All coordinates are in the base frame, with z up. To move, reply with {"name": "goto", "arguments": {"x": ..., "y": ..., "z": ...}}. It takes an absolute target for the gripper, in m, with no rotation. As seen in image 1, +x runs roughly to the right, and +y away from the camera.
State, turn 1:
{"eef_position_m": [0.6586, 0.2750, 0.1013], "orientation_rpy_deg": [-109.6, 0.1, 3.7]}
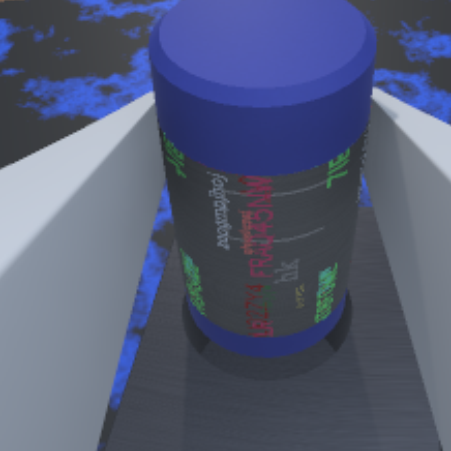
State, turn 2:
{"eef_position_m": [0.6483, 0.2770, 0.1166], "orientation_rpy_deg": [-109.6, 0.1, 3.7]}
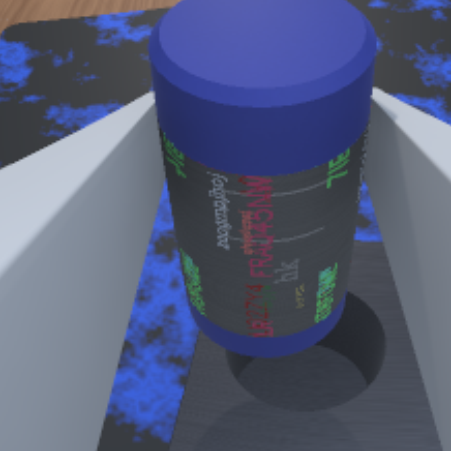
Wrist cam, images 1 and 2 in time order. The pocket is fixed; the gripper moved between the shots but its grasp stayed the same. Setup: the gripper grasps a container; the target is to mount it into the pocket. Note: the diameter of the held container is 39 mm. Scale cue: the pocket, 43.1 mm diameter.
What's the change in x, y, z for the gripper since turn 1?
[-0.0103, 0.0020, 0.0153]
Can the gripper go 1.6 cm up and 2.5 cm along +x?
{"name": "goto", "arguments": {"x": 0.6733, "y": 0.2770, "z": 0.1326}}
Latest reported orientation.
[-109.6, 0.1, 3.7]
